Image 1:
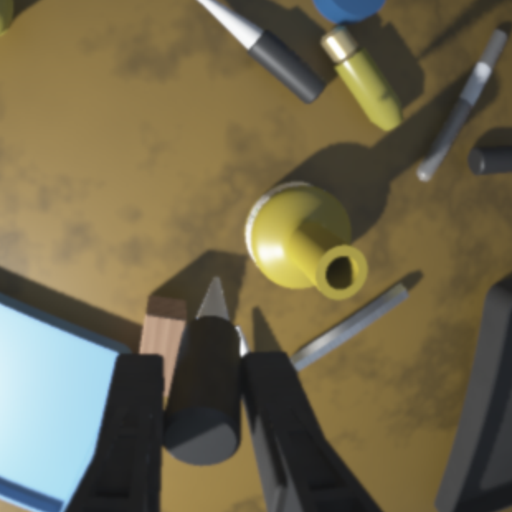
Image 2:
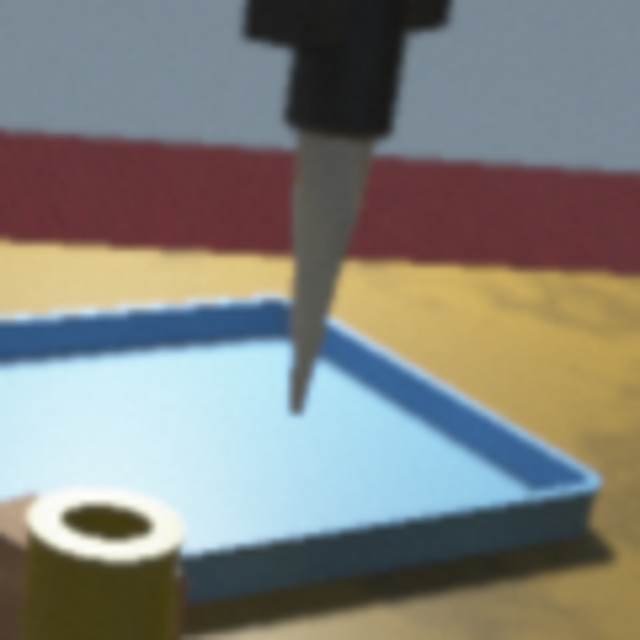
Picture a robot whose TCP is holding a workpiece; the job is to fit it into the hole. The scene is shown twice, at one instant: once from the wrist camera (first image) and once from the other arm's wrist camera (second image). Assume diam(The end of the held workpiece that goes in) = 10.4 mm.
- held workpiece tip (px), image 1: x=216, y=280
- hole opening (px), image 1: x=341, y=273
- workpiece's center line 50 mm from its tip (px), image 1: x=207, y=372
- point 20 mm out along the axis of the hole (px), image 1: x=365, y=293
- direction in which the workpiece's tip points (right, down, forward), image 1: [0.14, -0.33, 0.94]
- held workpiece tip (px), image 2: x=295, y=414
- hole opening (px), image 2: x=107, y=521
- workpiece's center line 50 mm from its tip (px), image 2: x=353, y=20
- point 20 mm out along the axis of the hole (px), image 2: x=122, y=362
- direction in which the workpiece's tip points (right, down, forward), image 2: [-0.11, 0.91, 0.40]
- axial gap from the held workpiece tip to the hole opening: 3.0 mm
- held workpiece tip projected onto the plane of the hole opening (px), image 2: x=292, y=434
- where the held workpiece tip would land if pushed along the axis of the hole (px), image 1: x=215, y=277

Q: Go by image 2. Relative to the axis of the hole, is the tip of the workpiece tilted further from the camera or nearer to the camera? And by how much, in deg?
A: nearer, 8°

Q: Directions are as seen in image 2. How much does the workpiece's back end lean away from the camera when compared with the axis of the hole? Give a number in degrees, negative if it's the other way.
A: +8

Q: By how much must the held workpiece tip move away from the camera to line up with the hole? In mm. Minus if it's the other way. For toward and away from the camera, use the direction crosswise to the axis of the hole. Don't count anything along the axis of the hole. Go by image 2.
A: -35.9

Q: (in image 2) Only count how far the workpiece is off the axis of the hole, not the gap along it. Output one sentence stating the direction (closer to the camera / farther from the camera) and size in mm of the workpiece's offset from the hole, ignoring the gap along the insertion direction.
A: The workpiece is 35.9 mm farther from the camera.

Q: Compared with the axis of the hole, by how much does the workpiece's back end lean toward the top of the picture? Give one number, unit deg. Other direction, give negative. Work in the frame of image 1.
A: -5
